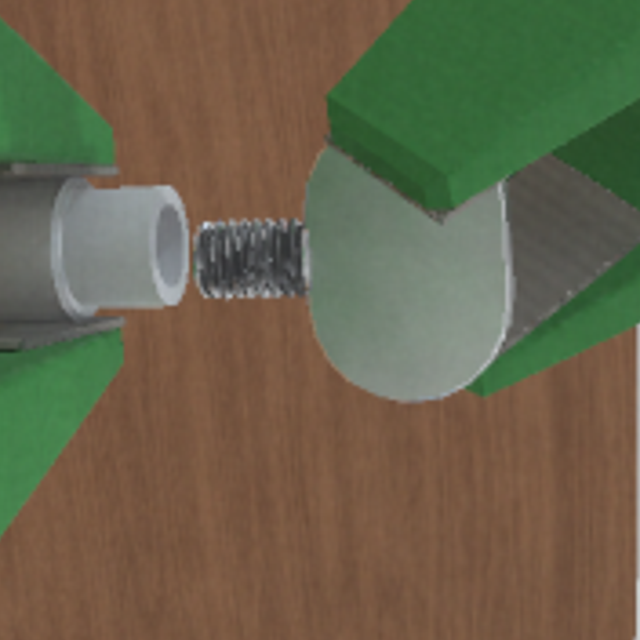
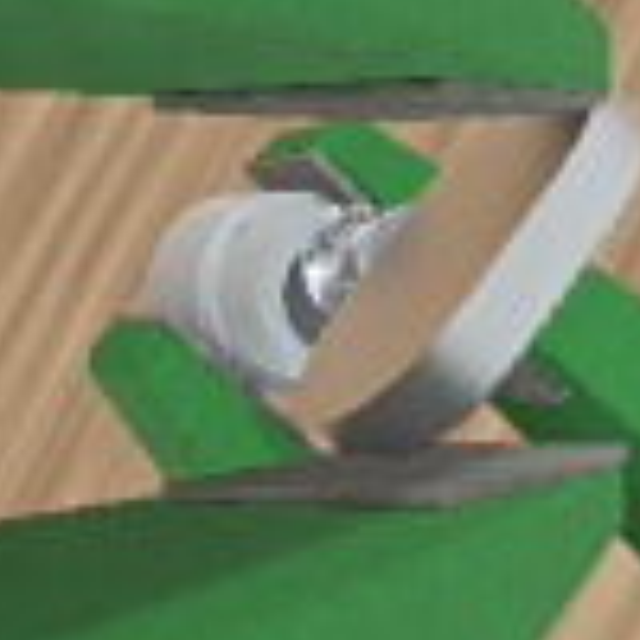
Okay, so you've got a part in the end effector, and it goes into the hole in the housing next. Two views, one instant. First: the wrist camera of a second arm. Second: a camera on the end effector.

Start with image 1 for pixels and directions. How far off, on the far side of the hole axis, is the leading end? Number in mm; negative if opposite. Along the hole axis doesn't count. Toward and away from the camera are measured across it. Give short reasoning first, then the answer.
Image 1: leading end at (203, 260), hole at (170, 245)
Image 2: leading end at (353, 263), hole at (340, 295)
Let g be the gap along the axis, d the offset away from image 1's camera, and s the offset downward in image 1
s ≈ 1.6 mm
In image 1 it looks 3.3 mm out along the axis: 0.94 g + 0.33 d = 3.3
In image 2 it looks 0.8 mm out along the axis: 0.34 g - 0.7 d + 0.62 s = 0.8
Solving: g = 2.9 mm, d = 1.7 mm
So: +1.7
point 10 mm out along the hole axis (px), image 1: (266, 242)
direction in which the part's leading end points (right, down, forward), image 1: [-0.89, 0.03, 0.45]
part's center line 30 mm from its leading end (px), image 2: (534, 265)
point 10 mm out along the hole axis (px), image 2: (392, 298)
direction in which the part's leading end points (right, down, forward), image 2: [-0.32, 0.01, 0.95]
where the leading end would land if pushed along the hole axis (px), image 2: (339, 263)
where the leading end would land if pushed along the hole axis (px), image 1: (176, 261)
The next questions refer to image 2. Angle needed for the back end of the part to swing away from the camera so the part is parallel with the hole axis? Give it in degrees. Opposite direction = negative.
0
